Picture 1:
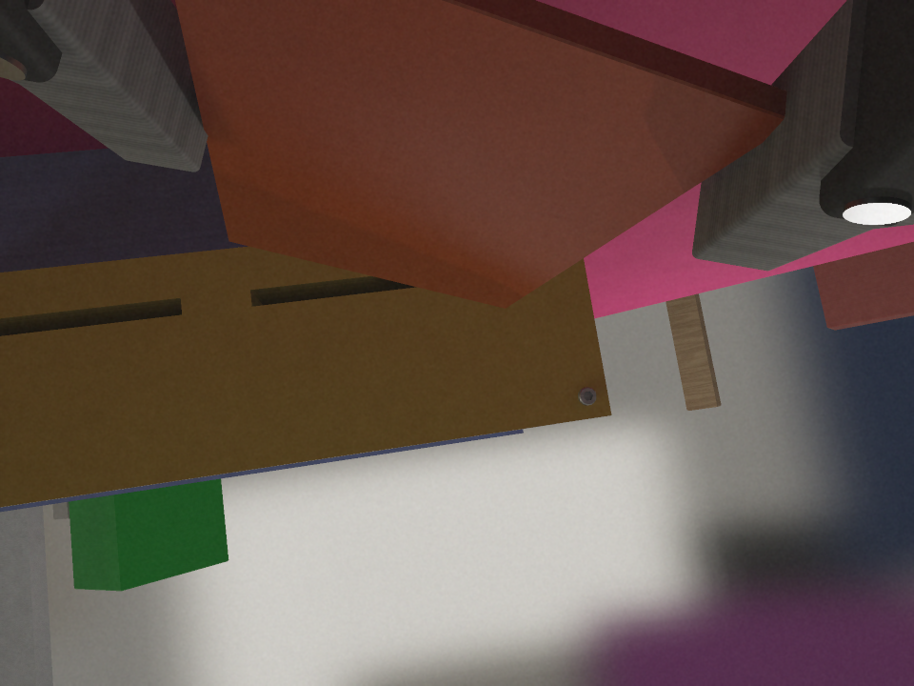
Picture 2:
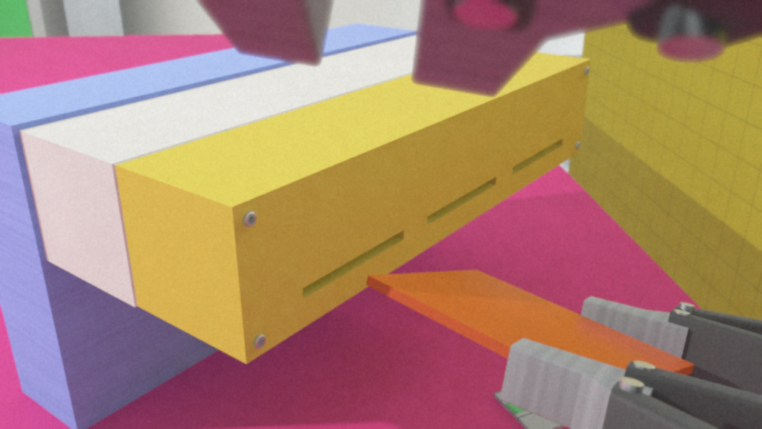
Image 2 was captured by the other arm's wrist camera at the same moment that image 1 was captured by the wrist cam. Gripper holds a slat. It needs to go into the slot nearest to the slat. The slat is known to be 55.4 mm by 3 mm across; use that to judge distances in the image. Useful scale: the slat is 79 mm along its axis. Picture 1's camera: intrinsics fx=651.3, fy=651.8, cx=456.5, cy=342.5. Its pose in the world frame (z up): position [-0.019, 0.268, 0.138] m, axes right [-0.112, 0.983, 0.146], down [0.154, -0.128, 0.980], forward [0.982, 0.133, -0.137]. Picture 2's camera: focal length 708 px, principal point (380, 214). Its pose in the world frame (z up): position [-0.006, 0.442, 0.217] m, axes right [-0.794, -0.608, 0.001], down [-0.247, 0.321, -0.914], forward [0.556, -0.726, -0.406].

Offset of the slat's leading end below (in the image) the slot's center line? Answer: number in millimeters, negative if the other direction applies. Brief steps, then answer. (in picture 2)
Leading end at (425, 276), slot at (357, 261)
Gap along the axis ≈ 29.7 mm
Pushed straight in, it lands at (355, 251)
Its miss has a component of 9.2 px up in the image
Scale that way ≈ 2.83 px/mm
Offset = 9.2 / 2.83 = 3.3 mm
Answer: -3.3
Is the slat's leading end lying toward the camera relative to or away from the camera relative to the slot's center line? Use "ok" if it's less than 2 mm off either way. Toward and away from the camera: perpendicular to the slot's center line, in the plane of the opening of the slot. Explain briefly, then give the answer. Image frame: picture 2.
Picture 2: leading end at (425, 276), slot at (357, 261)
Picture 1: leading end at (375, 269), slot at (370, 284)
Let g be the gap along the axis, d the offset away from picture 2's camera, and s the offset downward in picture 2
s ≈ -3.2 mm
In picture 2 it looks 22.7 mm out along the axis: 0.83 g + 0.56 d = 22.7
In picture 1 it looks 1.2 mm across the axis (right is positive): -0.86 d + 0.51 s = 1.2
Solving: g = 29.6 mm, d = -3.3 mm
Answer: toward
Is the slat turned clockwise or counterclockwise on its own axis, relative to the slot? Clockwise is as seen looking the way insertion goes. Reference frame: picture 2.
clockwise
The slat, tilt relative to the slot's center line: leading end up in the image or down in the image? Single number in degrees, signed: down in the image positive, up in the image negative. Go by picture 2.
-5
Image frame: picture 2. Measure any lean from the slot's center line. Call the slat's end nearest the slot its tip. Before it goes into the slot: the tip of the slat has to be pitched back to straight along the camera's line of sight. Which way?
Toward the lens
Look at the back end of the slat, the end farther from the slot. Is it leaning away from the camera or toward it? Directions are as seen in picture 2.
Toward it
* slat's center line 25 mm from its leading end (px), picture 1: (397, 227)
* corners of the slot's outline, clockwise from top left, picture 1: (250, 289), (482, 263), (484, 279), (252, 306)
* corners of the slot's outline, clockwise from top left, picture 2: (302, 288), (403, 229), (403, 239), (303, 299)
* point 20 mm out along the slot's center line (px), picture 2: (403, 278)
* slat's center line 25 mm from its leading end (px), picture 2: (485, 304)
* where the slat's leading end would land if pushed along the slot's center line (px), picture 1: (376, 302)
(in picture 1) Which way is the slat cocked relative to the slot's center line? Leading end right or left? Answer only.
left
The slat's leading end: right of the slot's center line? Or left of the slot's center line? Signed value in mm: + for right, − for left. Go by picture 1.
+1.6
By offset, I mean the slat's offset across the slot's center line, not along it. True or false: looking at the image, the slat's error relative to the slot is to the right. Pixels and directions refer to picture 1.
True
